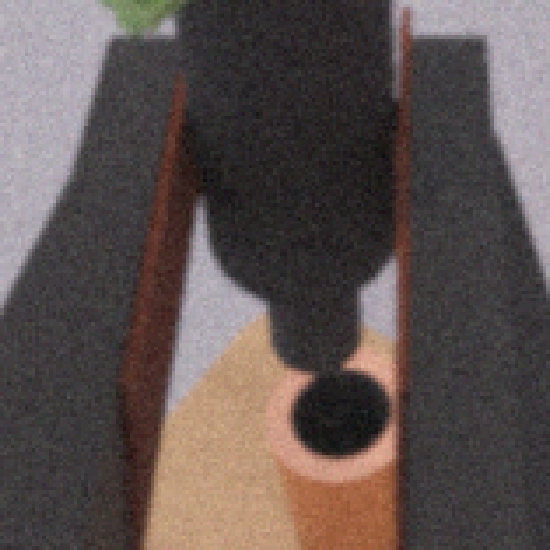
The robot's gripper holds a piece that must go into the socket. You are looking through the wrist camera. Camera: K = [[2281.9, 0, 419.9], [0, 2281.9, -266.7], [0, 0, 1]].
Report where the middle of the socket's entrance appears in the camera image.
(341, 413)

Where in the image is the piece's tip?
(316, 336)

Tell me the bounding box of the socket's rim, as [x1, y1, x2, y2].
[292, 370, 389, 457]

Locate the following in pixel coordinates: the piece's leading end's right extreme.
(362, 325)

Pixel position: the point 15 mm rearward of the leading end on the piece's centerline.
(301, 183)

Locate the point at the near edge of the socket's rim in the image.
(351, 455)

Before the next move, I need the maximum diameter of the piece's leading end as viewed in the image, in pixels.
94

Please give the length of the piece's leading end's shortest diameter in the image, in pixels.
82

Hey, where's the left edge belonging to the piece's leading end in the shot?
(270, 346)

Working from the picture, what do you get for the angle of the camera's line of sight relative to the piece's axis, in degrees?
32

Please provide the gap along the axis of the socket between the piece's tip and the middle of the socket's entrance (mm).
10

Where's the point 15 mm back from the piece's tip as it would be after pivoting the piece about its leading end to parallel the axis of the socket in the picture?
(277, 174)

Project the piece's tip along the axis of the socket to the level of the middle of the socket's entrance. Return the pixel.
(340, 432)

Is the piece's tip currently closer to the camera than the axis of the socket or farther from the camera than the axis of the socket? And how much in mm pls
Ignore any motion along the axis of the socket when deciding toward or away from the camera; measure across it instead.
1 mm closer

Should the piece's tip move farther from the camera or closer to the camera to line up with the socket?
Farther

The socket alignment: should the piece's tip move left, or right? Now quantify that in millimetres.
0 mm

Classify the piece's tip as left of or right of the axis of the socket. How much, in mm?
0 mm

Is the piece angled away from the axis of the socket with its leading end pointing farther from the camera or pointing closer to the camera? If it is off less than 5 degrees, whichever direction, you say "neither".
neither

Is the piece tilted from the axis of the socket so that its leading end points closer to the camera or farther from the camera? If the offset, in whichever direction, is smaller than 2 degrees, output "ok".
Farther
